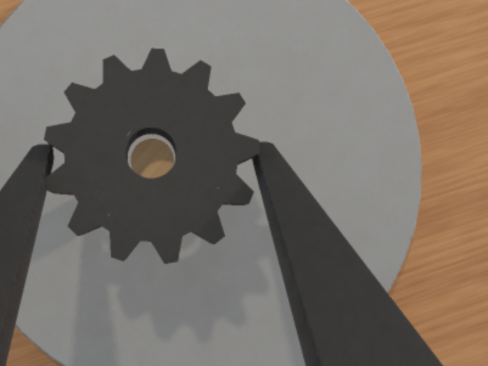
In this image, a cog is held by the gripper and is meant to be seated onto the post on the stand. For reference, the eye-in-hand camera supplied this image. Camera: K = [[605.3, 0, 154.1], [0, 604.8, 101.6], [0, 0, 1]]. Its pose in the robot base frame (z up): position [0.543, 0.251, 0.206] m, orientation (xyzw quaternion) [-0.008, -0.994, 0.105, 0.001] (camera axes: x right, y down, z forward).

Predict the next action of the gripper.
It's lined up and straight, so slide it straight on.
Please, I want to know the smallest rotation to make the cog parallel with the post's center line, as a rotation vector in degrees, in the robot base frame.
[0, 0, 0]
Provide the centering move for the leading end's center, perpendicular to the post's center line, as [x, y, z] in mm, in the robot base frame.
[-0.2, 0.2, 0.0]
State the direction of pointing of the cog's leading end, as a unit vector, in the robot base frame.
[0.00, 0.00, -1.00]
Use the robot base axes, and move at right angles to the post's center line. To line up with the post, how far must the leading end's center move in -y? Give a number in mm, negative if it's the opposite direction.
-0.2
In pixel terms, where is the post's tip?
(152, 159)
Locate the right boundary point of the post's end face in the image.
(173, 159)
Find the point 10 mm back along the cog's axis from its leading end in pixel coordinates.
(151, 152)
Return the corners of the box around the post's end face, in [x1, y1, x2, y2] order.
[130, 138, 173, 181]
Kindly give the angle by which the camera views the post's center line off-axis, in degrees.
6.6°
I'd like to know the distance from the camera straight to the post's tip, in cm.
15.7 cm
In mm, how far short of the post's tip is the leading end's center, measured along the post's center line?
Unclear from nearly end-on: probably 0 to 16 mm. A look from the side would settle it.
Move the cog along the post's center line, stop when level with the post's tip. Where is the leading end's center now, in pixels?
(151, 159)
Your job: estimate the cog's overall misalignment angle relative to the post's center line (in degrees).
0.1°
